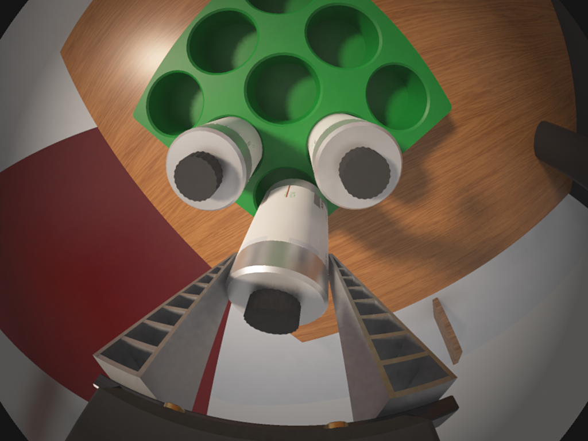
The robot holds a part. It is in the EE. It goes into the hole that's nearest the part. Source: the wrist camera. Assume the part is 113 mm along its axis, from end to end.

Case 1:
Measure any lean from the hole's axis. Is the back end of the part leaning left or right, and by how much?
Left, 6°
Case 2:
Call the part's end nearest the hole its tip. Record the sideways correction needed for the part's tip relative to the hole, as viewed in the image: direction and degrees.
Left, 6°
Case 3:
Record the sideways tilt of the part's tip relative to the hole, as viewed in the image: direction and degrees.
Right, 6°
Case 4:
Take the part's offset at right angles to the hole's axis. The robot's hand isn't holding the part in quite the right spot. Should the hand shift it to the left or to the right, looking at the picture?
It should shift it to the left.
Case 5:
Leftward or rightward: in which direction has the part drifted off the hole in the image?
Rightward
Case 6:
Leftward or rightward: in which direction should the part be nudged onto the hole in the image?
Leftward
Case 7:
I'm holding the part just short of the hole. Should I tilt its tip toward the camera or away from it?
Away from the camera.
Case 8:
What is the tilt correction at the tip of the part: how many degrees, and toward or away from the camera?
3° away from the camera
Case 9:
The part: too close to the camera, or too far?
Too far
